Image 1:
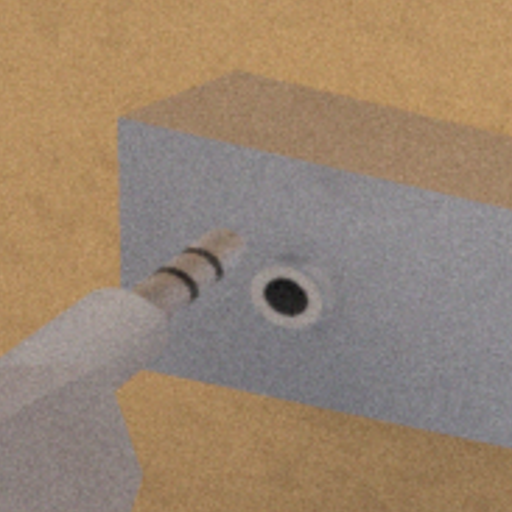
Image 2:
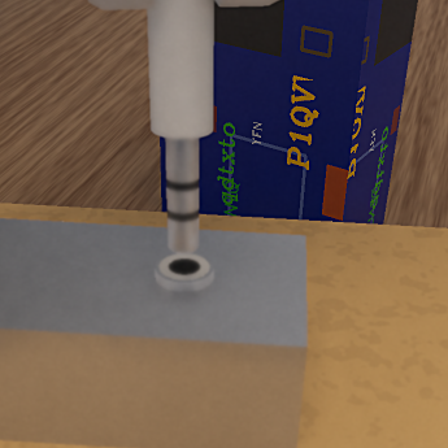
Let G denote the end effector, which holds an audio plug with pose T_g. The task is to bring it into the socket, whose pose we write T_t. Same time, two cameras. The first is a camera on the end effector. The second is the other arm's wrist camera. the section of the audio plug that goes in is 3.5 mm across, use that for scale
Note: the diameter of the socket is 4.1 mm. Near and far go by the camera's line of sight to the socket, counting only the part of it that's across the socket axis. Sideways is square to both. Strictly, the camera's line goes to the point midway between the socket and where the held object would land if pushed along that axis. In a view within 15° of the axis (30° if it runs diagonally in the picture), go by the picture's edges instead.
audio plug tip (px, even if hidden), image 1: [230, 243]
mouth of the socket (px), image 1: [286, 296]
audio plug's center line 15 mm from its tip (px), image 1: [116, 330]
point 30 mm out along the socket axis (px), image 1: [57, 456]
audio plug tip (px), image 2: [183, 250]
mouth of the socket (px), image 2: [184, 266]
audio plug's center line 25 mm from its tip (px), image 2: [180, 19]
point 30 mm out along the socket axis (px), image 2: [182, 25]
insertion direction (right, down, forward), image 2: [-0.03, 0.78, 0.62]
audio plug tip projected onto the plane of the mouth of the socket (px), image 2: [184, 304]
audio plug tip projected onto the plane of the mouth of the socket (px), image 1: [279, 214]

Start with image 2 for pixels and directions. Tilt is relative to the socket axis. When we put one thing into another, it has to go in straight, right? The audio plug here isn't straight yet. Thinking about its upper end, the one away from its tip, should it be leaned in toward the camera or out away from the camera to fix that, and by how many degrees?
In toward the camera, 6 degrees.

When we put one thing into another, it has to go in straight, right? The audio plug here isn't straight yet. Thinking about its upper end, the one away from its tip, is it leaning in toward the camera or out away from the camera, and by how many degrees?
Out away from the camera, 6 degrees.

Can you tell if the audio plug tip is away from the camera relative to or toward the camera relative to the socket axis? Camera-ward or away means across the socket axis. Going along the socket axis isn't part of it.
toward

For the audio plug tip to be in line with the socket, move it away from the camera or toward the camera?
away

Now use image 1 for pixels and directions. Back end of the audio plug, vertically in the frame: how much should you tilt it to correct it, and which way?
5°, up

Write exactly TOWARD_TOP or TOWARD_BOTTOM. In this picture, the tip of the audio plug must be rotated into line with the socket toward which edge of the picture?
TOWARD_BOTTOM
